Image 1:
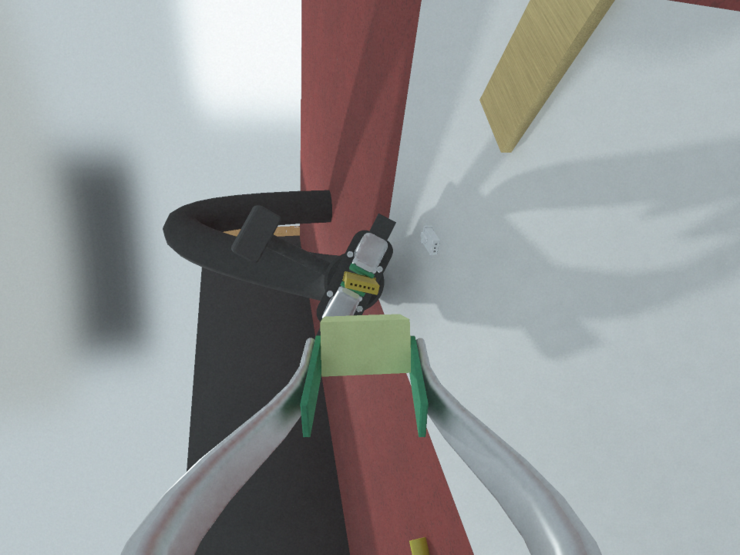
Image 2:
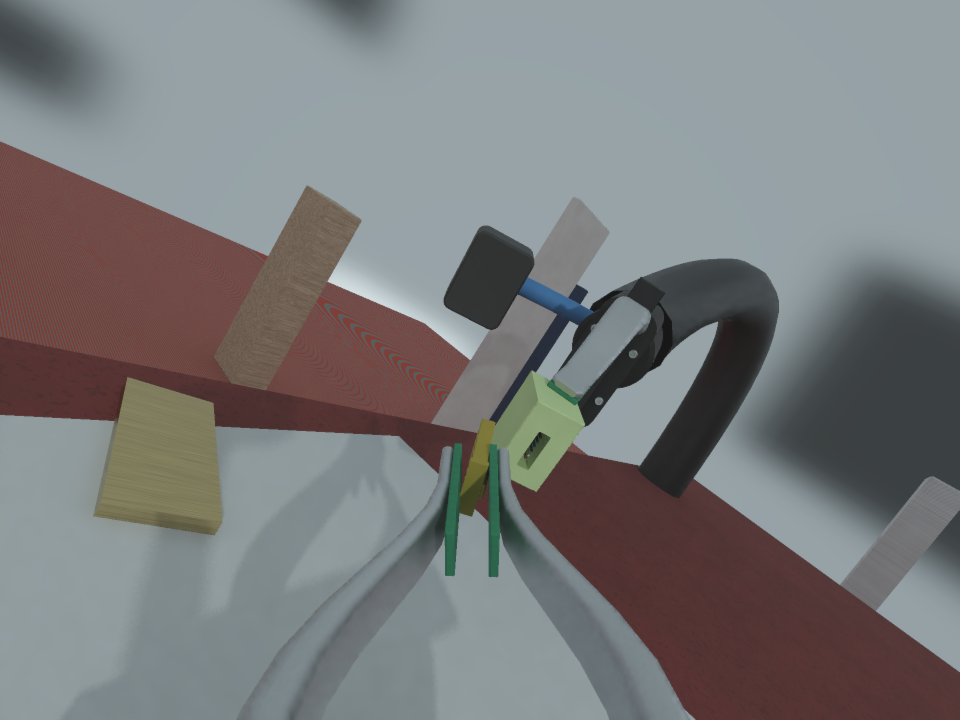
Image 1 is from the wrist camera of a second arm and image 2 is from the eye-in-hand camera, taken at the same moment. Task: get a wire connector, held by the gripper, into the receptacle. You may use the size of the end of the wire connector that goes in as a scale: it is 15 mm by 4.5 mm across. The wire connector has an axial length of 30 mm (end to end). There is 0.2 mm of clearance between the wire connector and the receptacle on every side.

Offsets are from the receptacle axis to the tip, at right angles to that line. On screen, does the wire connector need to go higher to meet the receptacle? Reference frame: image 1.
No
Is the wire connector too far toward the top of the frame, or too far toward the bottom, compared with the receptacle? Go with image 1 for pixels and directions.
Too far toward the top
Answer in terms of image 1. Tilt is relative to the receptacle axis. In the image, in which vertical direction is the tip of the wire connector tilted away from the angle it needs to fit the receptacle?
Down
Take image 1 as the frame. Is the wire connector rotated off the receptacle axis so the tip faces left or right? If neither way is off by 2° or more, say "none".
none
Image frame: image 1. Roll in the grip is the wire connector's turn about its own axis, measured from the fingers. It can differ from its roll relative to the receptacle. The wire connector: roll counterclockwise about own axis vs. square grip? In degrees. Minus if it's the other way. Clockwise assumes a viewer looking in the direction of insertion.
-15
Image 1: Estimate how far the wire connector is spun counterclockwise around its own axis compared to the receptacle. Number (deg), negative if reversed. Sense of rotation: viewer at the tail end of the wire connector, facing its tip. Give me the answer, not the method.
14
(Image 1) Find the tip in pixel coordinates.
(362, 286)
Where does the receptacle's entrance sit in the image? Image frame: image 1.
(366, 336)
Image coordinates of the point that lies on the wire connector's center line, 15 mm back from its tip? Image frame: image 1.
(360, 282)
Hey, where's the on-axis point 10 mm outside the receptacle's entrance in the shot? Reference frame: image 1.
(365, 333)
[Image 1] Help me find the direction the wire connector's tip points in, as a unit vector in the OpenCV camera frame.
[0.08, 0.11, -0.99]
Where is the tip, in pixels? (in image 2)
(482, 440)
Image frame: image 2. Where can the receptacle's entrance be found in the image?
(533, 451)
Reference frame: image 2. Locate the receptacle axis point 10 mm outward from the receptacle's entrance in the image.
(536, 467)
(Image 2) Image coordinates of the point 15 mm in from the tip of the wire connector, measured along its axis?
(477, 462)
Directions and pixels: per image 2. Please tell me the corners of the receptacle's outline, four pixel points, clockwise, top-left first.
(539, 431), (551, 437), (528, 470), (516, 464)
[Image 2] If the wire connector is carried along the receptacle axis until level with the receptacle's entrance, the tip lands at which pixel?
(482, 423)
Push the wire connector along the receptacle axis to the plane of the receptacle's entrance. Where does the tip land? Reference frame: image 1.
(363, 286)
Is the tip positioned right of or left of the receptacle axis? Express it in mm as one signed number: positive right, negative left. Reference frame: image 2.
-17
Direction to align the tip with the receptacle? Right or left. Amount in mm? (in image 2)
17 mm right
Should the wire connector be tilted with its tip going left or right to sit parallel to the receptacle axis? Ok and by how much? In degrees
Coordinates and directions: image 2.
5° left
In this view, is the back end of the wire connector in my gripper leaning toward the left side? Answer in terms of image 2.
Yes
